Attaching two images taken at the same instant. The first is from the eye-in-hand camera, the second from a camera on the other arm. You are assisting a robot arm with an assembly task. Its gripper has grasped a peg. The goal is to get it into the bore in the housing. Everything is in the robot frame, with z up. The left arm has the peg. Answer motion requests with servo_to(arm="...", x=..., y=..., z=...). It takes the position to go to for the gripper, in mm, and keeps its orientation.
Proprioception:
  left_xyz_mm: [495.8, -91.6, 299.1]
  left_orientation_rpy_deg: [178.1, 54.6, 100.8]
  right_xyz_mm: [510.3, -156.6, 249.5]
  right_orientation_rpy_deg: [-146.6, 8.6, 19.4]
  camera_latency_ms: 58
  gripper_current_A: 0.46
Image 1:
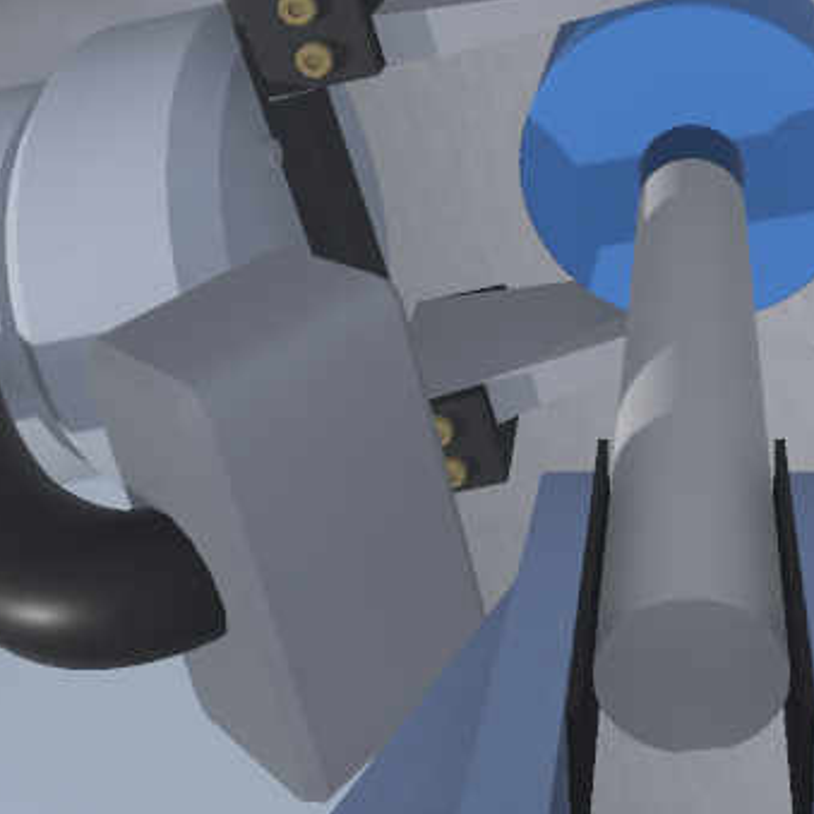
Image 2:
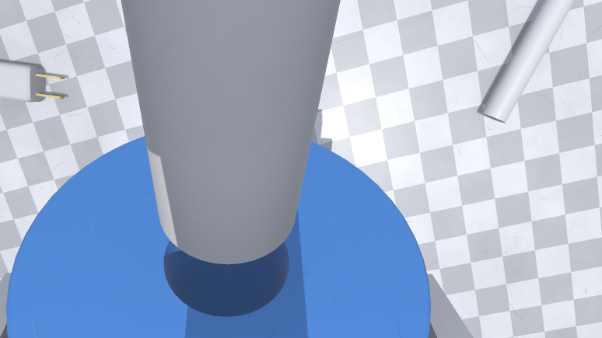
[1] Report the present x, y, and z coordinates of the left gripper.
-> [495.8, -91.6, 299.1]
